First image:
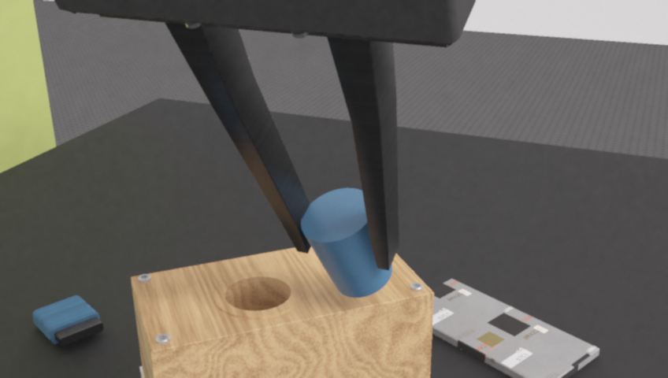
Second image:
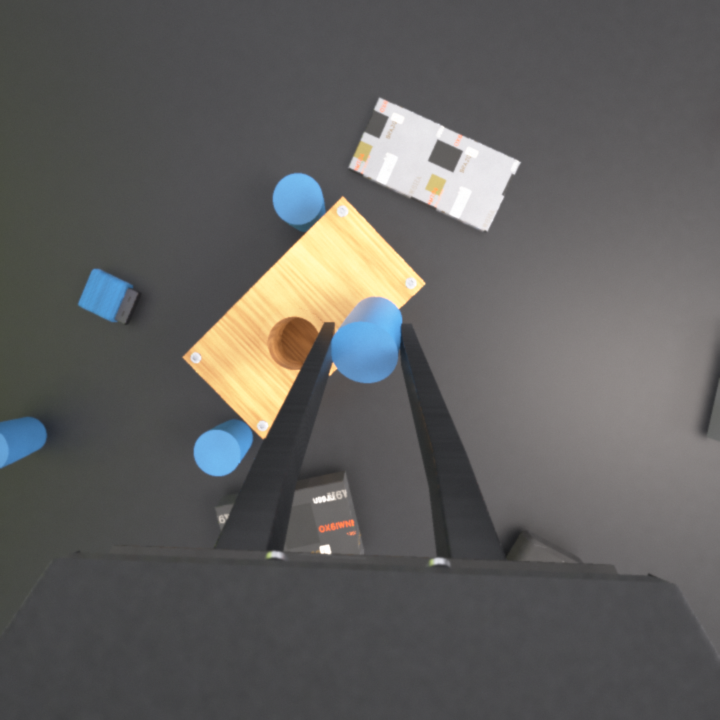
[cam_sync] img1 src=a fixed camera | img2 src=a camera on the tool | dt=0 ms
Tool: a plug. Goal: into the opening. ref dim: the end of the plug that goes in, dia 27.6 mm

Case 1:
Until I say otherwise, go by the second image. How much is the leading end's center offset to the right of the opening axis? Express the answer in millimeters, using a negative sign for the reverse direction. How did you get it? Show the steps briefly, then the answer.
Leading end at [376, 320], opening at [294, 343]
Gap along the axis ≈ 12.1 mm
Pushed straight in, it lands at [376, 319]
Its miss has a component of 82.5 px right
Scale that way ≈ 1.91 px/mm
Offset = 82.5 / 1.91 = 43.2 mm
Answer: 43.2
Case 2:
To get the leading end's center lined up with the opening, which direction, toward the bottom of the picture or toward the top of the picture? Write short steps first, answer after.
Leading end at [376, 320], opening at [294, 343]
Gap along the axis ≈ 12.1 mm
Pushed straight in, it lands at [376, 319]
Its miss has a component of 23.8 px toward the top of the picture
Scale that way ≈ 1.91 px/mm
Offset = 23.8 / 1.91 = 12.5 mm
Answer: Down
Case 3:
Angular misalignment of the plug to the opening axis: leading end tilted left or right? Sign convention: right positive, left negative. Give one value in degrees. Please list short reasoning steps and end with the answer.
Leading end at [376, 320]
30 mm back along its center line: [365, 347]
If it were straight, that would be at [377, 321]
The difference has a component of 11.5 px left
At about 2.33 px/mm, that's 11.5 / 2.33 = 4.9 mm
Its tail end leans asin(4.9 / 30) = 9° that way, so its leading end points right
Answer: 9
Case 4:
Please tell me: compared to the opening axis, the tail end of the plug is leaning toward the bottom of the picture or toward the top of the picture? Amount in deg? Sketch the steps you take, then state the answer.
Leading end at [376, 320]
30 mm back along its center line: [365, 347]
If it were straight, that would be at [377, 321]
The difference has a component of 26.8 px toward the bottom of the picture
At about 2.33 px/mm, that's 26.8 / 2.33 = 11.5 mm
Its tail end leans asin(11.5 / 30) = 23° that way, so its leading end points toward the top of the picture
Answer: 23° down
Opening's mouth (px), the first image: [258, 293]
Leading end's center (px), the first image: [363, 274]
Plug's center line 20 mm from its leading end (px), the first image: [348, 241]
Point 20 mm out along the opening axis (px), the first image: [255, 251]
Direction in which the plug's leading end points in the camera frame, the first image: [0.31, 0.72, 0.62]
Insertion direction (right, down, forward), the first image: [0.01, 0.92, 0.39]
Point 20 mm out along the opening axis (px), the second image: [286, 346]
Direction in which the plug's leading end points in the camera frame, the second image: [0.20, -0.46, 0.87]
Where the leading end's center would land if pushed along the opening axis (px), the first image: [363, 299]
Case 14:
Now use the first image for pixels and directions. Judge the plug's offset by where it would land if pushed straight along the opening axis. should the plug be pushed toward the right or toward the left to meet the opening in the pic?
toward the left
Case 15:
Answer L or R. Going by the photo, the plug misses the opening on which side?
R
